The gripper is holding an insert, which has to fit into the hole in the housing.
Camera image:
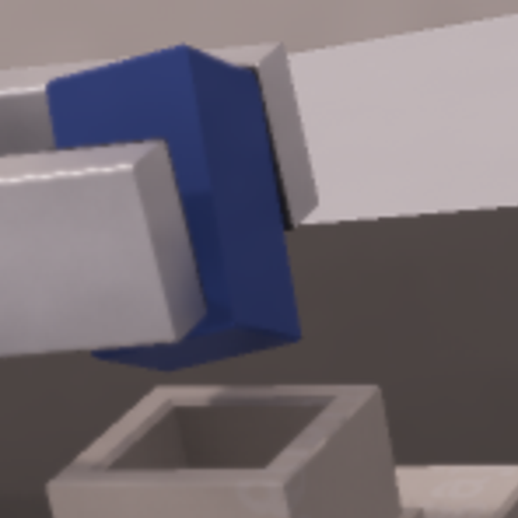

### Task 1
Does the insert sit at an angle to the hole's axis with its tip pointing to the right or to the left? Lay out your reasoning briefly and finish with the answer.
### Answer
Tip at (199, 350)
30 mm back along its center line: (156, 105)
If it were straight, that would be at (148, 106)
The difference has a component of 9.0 px to the right
At about 8.43 px/mm, that's 9.0 / 8.43 = 1.1 mm
Its top leans asin(1.1 / 30) = 2° that way, so its tip points to the left
So: left

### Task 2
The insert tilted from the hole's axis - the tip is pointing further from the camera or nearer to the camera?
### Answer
nearer

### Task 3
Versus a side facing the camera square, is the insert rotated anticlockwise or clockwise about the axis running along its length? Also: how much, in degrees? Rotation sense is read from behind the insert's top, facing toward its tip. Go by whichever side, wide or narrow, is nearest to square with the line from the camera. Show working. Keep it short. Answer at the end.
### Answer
Across its tip, its midline runs from (134, 365) to (265, 335)
Square to the camera, that would run from (125, 361) to (272, 340)
So it's rolled about 25° clockwise
So: clockwise, 25°
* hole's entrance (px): (215, 432)
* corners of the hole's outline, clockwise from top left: (98, 467), (173, 399), (329, 398), (261, 466)
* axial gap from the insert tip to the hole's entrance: 10.6 mm
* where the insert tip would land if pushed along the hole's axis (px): (216, 432)
